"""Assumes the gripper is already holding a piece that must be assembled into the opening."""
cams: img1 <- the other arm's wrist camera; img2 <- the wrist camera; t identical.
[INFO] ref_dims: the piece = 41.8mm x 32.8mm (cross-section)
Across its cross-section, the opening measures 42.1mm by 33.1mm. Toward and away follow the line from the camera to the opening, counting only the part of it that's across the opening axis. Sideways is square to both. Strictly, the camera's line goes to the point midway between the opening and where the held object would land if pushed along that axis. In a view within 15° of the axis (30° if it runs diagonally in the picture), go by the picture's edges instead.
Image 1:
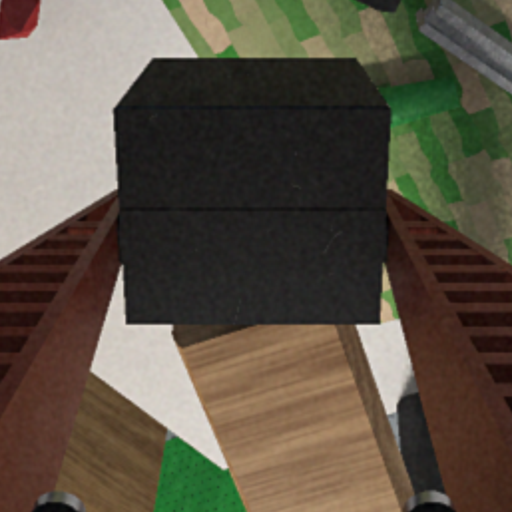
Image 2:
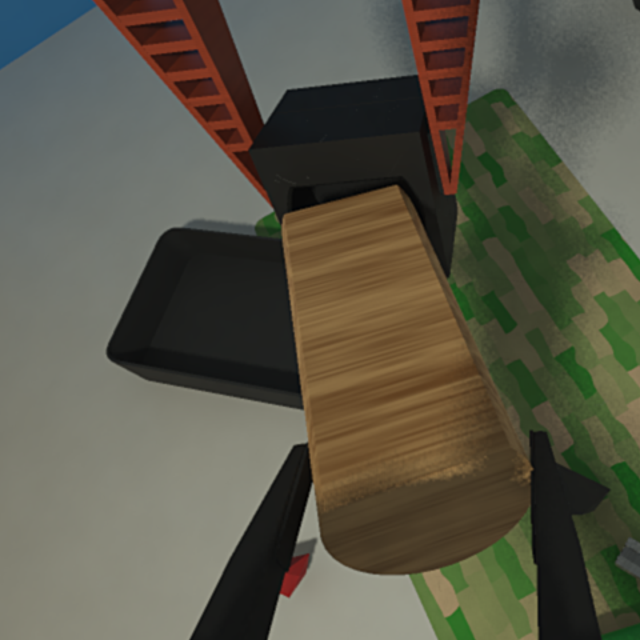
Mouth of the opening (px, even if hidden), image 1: (253, 268)
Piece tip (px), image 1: (254, 300)
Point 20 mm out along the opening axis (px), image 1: (254, 343)
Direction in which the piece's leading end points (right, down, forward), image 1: [-0.33, -0.90, -0.28]
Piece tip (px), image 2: (352, 234)
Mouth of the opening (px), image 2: (357, 219)
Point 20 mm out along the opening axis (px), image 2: (345, 255)
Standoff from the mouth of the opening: 8.5 mm
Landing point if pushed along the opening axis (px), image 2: (357, 219)
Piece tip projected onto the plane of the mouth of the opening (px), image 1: (254, 268)
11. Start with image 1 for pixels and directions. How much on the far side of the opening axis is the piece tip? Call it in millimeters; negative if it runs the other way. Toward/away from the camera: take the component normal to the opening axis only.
0.1
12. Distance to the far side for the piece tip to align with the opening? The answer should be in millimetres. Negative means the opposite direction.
-0.1
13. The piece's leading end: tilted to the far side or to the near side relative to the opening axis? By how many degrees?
Far side, 1°
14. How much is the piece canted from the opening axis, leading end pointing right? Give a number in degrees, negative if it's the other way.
-19
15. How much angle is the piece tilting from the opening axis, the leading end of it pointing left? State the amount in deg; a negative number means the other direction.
19
